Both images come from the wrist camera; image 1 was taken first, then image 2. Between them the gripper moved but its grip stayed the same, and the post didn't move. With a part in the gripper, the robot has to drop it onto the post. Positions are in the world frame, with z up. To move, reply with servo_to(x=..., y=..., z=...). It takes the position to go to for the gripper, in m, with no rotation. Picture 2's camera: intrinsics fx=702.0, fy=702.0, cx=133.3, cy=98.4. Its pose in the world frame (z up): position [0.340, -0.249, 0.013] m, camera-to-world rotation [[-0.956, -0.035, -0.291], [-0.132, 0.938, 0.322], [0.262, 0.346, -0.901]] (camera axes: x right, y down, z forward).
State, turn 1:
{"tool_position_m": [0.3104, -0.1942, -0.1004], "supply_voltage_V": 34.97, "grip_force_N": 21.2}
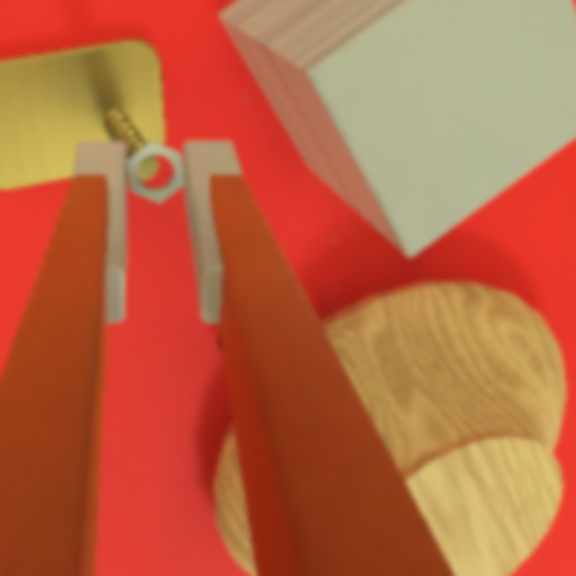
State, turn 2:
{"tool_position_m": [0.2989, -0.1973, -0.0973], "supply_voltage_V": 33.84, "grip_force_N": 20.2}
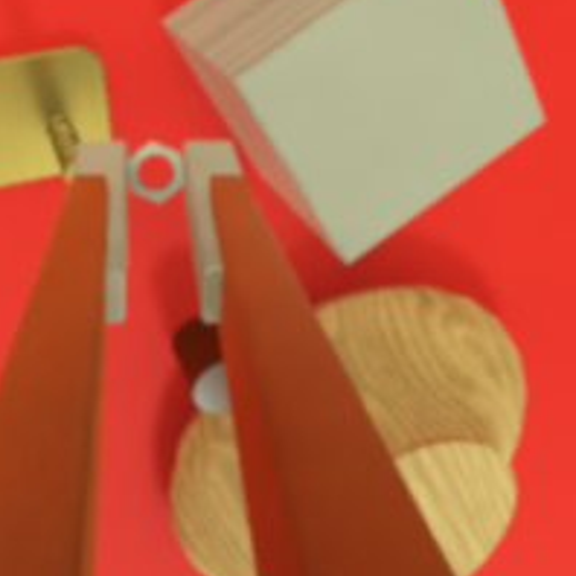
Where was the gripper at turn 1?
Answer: [0.3104, -0.1942, -0.1004]

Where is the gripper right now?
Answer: [0.2989, -0.1973, -0.0973]

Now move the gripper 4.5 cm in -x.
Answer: servo_to(x=0.2539, y=-0.1973, z=-0.0973)
